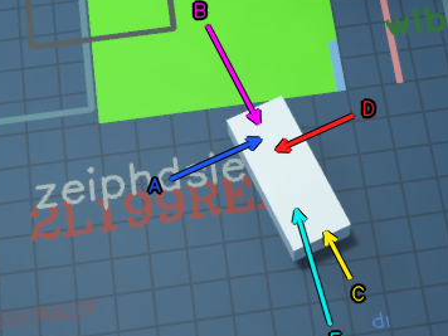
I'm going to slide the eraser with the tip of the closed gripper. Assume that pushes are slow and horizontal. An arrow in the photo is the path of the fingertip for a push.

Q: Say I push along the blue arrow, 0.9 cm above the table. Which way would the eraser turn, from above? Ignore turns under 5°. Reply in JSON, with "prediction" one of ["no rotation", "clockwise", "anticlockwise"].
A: {"prediction": "clockwise"}
